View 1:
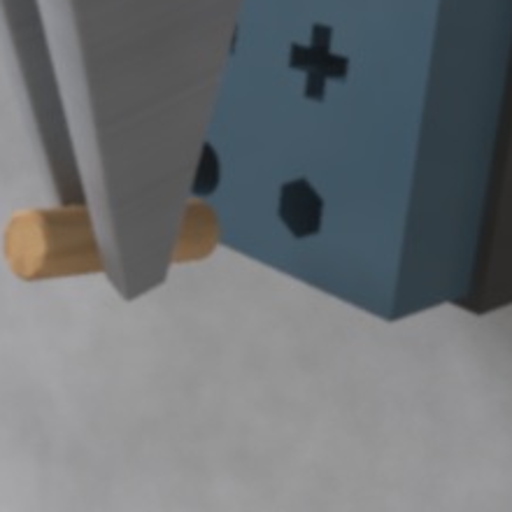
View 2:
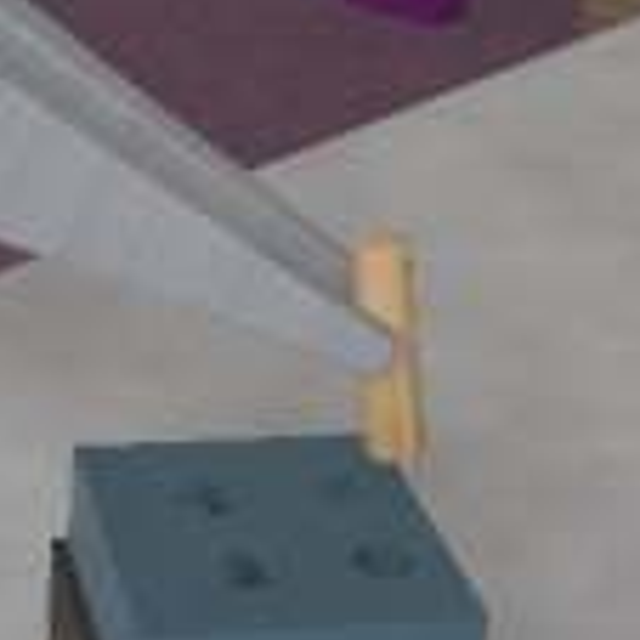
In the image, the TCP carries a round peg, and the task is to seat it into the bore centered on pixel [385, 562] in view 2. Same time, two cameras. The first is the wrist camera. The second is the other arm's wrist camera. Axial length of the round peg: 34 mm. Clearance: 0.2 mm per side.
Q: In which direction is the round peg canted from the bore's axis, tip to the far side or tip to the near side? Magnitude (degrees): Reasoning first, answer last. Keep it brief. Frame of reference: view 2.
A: If it were straight, the round peg would be seen about 62° from end-on
It's seen about 66° from end-on
Its tail end leans 66 - 62 = 4° to the far side, so its tip points to the near side
Answer: 4° to the near side
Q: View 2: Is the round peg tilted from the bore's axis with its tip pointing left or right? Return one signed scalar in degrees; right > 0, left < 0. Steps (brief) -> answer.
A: Tip at [396, 454]
30 mm back along its center line: [381, 262]
If it were straight, that would be at [419, 268]
The difference has a component of 38.7 px left
At about 7.01 px/mm, that's 38.7 / 7.01 = 5.5 mm
Its tail end leans asin(5.5 / 30) = 11° that way, so its tip points right
Answer: +11
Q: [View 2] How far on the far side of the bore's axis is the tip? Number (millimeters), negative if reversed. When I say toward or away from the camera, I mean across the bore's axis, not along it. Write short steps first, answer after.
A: View 2: tip at [396, 454], bore at [385, 562]
View 1: tip at [198, 229], bore at [200, 167]
Let g be the gap along the axis, d the offset away from view 2's camera, and s the offset to the right in view 2
s ≈ -0.4 mm
In view 2 it looks 16.1 mm out along the axis: 0.86 g + 0.51 d = 16.1
In view 1 it looks 1.8 mm out along the axis: 0.74 g - 0.48 d + 0.46 s = 1.8
Solving: g = 11.1 mm, d = 12.9 mm
Answer: +12.9
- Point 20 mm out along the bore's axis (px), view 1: [98, 186]
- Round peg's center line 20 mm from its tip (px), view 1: [101, 238]
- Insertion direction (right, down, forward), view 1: [0.74, -0.14, 0.65]
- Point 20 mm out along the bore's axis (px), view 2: [401, 440]
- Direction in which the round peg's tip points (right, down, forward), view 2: [0.12, 0.92, 0.37]
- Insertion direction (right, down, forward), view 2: [-0.06, 0.89, 0.44]
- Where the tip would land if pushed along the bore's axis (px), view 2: [388, 518]
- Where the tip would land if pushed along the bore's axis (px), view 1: [252, 216]
